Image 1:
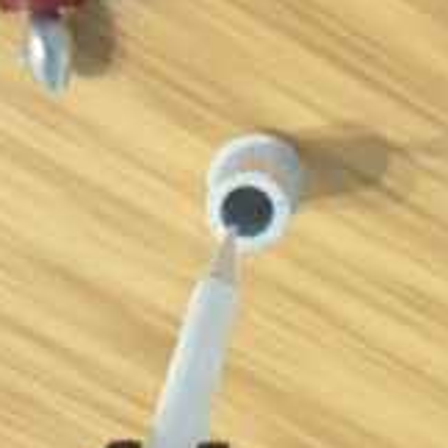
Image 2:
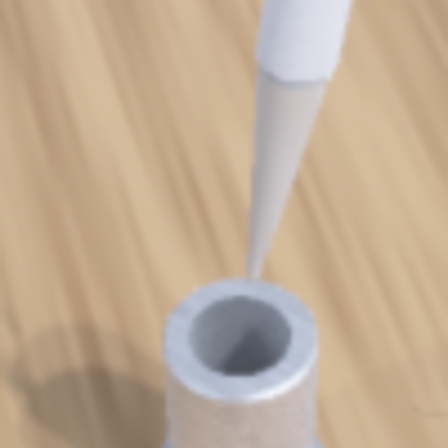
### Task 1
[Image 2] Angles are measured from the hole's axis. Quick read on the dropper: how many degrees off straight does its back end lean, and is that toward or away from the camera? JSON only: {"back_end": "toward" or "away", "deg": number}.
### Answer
{"back_end": "away", "deg": 5.6}
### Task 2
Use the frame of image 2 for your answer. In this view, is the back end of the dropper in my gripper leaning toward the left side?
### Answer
No
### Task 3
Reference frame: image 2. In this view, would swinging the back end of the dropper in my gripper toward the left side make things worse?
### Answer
No
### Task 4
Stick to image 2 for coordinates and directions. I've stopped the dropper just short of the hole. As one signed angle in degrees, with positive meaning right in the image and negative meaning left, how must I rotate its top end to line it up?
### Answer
-8.4°
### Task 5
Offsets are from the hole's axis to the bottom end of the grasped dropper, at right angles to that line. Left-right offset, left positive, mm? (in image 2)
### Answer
-1.4 mm
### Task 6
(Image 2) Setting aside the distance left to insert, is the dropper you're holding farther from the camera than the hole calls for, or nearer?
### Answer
Nearer
